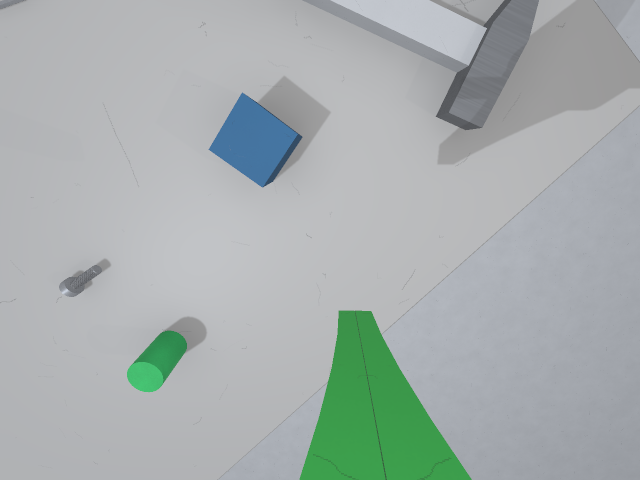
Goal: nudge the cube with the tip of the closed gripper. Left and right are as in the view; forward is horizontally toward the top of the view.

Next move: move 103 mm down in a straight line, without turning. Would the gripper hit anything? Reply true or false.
false
